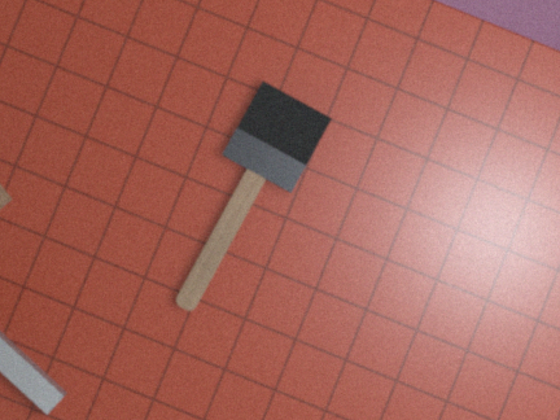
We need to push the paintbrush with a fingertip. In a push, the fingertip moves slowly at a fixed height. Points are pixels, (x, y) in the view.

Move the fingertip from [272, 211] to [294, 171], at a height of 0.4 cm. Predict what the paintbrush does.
It slides, and turns counterclockwise by about 15° (seen from above).

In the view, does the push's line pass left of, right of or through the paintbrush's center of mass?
Right of it

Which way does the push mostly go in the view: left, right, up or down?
up
